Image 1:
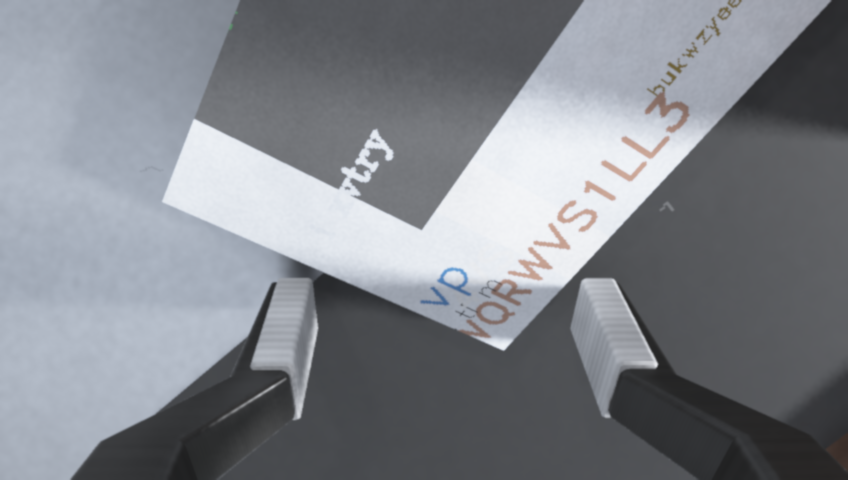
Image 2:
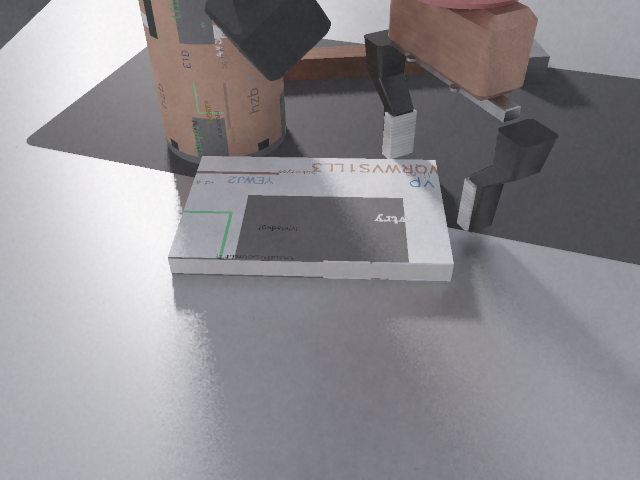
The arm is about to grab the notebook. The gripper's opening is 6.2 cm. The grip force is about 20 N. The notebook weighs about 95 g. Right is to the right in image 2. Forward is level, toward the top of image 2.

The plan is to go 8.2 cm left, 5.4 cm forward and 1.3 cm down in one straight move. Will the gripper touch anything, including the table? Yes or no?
Yes
